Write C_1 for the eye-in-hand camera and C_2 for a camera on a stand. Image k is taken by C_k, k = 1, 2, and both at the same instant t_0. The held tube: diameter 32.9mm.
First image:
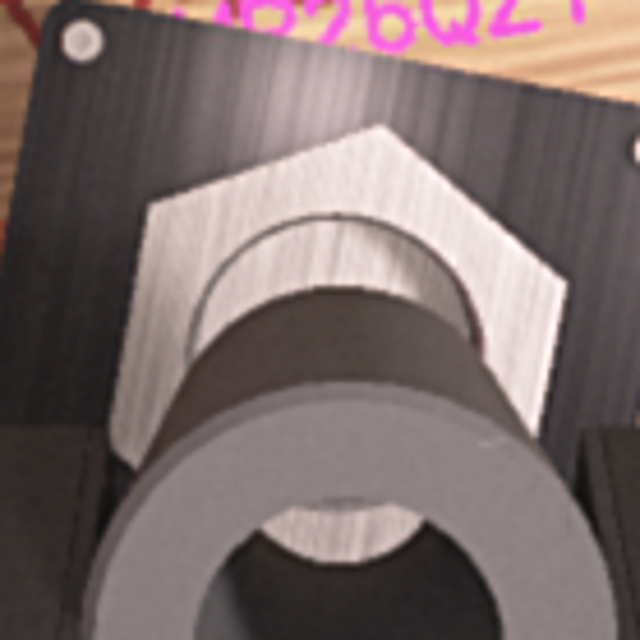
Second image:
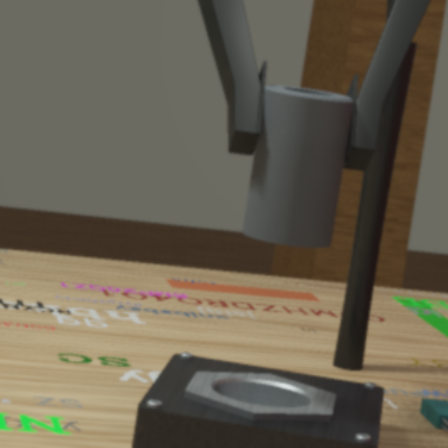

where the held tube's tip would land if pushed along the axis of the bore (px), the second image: [262, 392]
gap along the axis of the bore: 57.5 mm
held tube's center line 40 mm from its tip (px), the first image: [345, 585]
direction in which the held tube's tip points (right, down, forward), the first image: [0.00, -0.06, 1.00]
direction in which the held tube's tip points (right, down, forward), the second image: [-0.15, 0.99, 0.03]
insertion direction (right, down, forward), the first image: [0.00, -0.06, 1.00]
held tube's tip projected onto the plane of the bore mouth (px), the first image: [335, 364]
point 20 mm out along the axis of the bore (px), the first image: [336, 391]
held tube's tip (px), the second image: [286, 238]
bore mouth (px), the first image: [335, 363]
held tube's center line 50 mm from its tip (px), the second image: [307, 103]
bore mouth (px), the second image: [262, 392]
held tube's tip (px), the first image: [339, 461]
